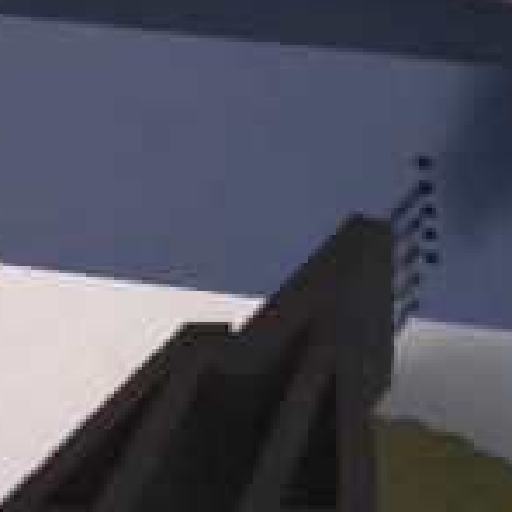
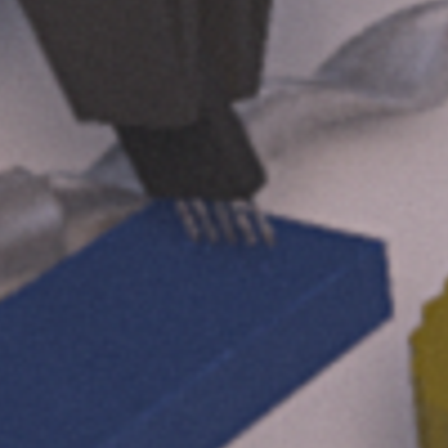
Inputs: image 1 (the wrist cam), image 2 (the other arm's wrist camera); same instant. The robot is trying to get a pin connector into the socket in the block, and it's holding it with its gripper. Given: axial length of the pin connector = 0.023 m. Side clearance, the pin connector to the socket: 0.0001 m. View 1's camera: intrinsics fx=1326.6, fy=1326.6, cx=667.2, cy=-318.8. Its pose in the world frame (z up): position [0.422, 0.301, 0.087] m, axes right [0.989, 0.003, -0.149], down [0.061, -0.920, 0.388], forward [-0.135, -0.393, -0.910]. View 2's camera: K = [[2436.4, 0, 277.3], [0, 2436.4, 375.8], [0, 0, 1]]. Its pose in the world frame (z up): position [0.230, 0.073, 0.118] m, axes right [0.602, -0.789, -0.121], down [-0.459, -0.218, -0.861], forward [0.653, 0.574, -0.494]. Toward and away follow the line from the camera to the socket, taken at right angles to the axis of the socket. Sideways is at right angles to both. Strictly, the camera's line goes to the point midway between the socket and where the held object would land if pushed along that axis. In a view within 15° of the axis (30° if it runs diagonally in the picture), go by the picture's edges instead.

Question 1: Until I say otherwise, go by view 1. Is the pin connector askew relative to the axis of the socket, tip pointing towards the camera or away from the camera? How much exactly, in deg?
Away, 5.9°
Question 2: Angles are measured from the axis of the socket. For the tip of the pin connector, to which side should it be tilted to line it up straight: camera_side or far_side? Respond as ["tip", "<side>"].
["tip", "camera_side"]
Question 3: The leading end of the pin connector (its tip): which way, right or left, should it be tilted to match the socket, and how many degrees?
Left, 14.6°
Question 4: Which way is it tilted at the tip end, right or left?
right
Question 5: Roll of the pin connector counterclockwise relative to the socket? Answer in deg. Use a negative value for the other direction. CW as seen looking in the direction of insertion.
-0.4
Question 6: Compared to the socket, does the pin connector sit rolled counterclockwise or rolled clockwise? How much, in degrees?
Clockwise, 0.4°
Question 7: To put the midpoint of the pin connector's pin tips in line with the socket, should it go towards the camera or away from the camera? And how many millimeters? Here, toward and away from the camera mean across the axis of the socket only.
Towards, 1.7 mm
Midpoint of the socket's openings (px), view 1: [428, 211]
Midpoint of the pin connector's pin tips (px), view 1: [416, 249]
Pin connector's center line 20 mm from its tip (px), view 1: [261, 426]
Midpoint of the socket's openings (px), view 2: [224, 257]
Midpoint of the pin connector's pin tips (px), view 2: [232, 241]
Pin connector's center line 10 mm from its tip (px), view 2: [192, 158]
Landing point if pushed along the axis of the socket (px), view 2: [236, 262]
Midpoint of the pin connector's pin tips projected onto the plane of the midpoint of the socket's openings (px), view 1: [426, 226]
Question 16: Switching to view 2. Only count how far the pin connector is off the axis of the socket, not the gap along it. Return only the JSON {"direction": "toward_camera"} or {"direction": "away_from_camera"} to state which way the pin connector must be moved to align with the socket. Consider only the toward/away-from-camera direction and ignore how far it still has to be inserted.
{"direction": "away_from_camera"}
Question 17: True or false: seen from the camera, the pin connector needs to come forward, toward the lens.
False
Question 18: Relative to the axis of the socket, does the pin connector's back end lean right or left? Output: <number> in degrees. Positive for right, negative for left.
-15.7
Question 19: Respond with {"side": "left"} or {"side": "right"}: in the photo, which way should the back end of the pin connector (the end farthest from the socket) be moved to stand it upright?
{"side": "right"}
